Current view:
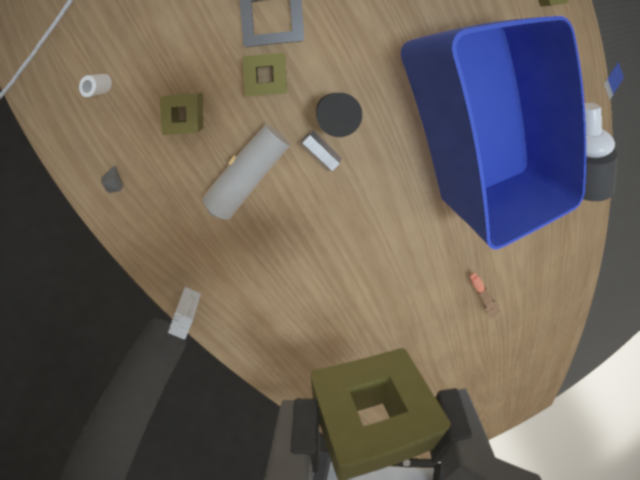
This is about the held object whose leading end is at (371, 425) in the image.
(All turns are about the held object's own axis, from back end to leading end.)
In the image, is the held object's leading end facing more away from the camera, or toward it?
Away
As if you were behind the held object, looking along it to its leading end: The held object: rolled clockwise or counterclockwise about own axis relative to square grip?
Counterclockwise
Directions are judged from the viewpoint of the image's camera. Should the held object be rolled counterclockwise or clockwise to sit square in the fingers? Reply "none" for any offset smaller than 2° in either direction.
Clockwise
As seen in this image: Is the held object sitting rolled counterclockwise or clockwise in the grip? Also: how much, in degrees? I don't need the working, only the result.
15° counterclockwise
